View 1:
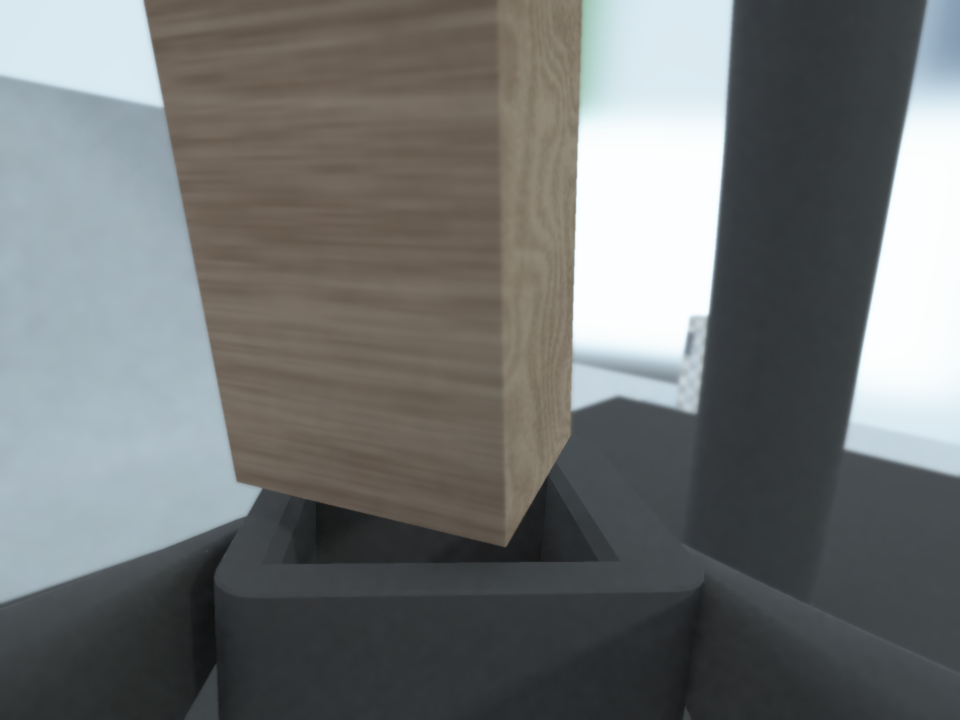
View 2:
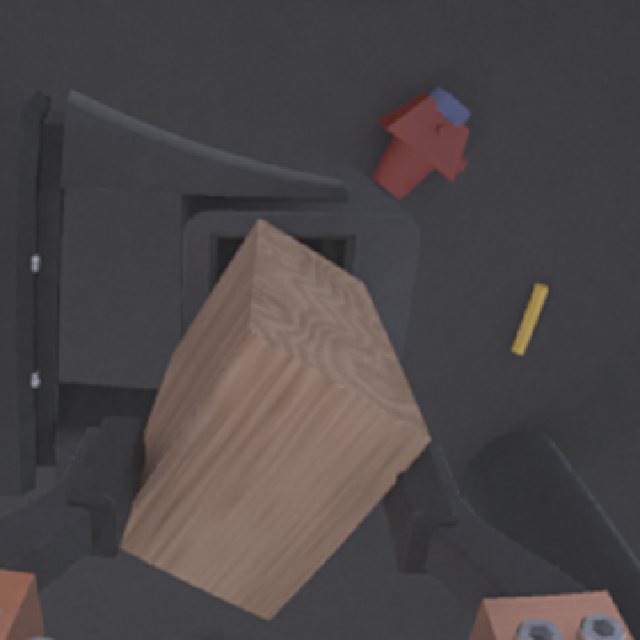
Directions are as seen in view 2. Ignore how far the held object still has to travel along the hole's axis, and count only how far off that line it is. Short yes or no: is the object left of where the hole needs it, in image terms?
Yes
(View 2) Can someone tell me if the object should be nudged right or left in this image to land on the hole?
It should be nudged right.
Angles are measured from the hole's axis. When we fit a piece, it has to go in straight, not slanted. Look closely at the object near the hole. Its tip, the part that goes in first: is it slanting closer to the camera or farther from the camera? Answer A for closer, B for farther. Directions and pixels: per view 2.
B
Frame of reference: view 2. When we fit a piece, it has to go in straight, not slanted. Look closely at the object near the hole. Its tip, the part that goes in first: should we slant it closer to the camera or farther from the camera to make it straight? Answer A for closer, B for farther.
A
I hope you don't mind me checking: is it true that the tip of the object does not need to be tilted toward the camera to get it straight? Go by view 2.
No
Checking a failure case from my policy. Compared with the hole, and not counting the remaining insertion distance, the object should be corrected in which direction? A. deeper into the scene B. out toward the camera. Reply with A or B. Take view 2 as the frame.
A
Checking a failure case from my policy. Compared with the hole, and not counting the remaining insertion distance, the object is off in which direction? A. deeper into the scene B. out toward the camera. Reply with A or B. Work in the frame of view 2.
B
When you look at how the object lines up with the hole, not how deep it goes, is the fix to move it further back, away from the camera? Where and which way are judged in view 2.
Yes
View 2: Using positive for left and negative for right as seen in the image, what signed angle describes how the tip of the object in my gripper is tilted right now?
-6°
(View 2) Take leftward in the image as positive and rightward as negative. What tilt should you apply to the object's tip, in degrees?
6°
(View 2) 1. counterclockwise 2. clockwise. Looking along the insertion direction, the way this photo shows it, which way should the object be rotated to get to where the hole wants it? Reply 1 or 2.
1
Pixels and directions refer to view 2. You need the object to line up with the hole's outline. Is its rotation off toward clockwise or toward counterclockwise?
It's off toward clockwise.
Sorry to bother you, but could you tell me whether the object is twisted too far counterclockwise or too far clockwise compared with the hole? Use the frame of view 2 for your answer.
Clockwise
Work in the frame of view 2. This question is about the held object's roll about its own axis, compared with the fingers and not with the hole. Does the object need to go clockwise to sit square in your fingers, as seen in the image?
No
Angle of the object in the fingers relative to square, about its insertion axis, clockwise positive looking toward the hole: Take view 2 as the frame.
+29°
